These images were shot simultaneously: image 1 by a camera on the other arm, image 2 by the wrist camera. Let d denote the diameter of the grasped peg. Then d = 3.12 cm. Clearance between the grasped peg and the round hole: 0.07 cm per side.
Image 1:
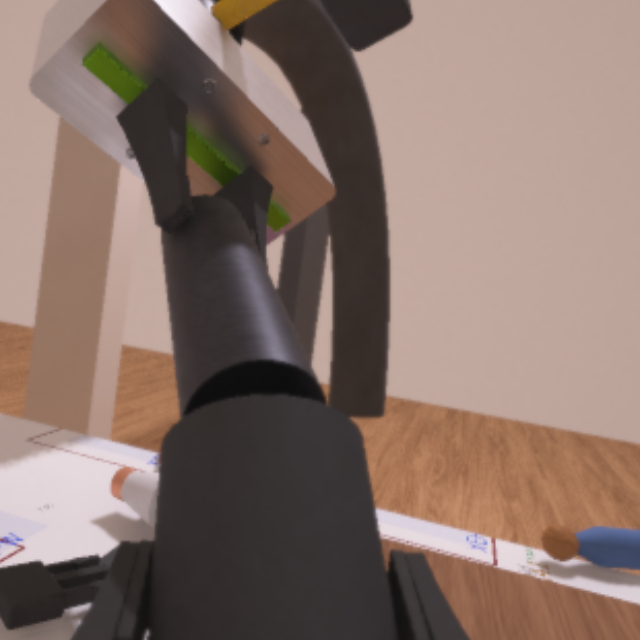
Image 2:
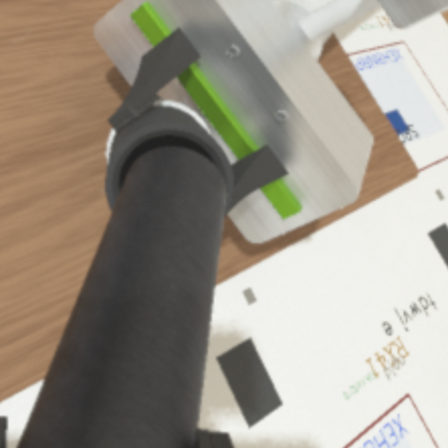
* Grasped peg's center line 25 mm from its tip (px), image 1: [238, 358]
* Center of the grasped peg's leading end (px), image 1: [255, 422]
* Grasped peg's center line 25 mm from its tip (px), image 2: [162, 238]
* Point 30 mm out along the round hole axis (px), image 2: [176, 211]
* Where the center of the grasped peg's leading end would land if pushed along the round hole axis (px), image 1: [257, 448]
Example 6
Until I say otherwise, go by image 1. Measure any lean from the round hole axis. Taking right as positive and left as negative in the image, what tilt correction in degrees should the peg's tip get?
-9°
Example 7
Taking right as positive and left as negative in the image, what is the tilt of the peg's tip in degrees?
9°
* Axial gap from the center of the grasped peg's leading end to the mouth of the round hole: 5.9 mm
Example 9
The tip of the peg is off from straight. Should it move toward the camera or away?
away
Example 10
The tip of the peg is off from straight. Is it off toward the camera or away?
toward
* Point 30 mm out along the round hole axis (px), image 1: [256, 335]
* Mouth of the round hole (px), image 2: [169, 185]
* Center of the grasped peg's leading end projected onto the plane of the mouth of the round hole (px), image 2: [173, 186]
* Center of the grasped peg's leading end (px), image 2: [175, 191]
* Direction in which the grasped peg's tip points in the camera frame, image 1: [0.16, 0.43, -0.89]
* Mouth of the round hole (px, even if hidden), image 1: [262, 450]
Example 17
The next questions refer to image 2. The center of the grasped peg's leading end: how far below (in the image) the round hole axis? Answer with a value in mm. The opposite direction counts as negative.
+0.3
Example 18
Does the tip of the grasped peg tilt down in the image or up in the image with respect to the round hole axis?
Up
